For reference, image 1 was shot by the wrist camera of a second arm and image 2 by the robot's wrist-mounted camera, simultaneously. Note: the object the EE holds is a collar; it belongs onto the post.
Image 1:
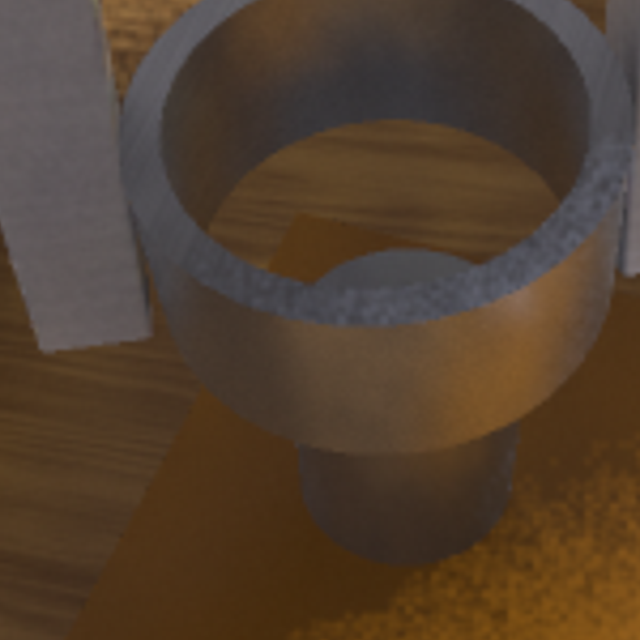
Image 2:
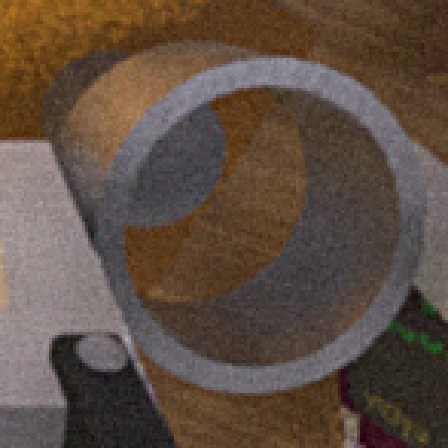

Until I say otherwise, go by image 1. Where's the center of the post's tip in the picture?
(409, 336)
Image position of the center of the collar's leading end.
(387, 259)
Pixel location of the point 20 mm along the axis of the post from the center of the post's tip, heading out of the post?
(413, 189)
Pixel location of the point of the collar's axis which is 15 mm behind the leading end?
(378, 150)
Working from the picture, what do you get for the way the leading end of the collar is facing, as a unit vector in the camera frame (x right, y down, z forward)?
[0.03, 0.56, 0.83]
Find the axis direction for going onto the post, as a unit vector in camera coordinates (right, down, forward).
[-0.03, 0.64, 0.77]
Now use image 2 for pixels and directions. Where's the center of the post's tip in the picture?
(150, 155)
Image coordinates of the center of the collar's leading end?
(189, 184)
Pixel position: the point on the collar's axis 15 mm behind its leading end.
(244, 217)
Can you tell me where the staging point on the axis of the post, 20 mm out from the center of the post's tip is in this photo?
(201, 204)
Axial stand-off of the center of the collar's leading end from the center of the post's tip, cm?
1.05 cm
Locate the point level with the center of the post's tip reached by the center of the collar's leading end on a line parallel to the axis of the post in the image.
(163, 160)
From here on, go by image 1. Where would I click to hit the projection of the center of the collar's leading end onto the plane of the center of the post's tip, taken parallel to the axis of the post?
(387, 333)
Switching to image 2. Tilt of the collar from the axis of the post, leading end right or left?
left
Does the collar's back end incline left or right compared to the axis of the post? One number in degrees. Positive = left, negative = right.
-4.1
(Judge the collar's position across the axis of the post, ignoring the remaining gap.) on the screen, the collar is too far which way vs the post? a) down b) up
a
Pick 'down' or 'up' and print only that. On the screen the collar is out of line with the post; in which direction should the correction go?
up
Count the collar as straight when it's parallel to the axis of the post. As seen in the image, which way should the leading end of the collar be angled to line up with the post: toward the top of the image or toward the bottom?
top
